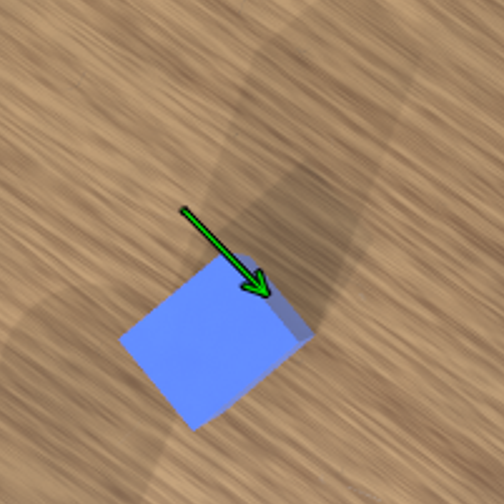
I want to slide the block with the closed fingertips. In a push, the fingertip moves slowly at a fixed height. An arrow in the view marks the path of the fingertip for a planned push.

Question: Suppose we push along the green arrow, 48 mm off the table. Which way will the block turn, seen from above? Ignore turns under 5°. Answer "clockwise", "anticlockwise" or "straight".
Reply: clockwise
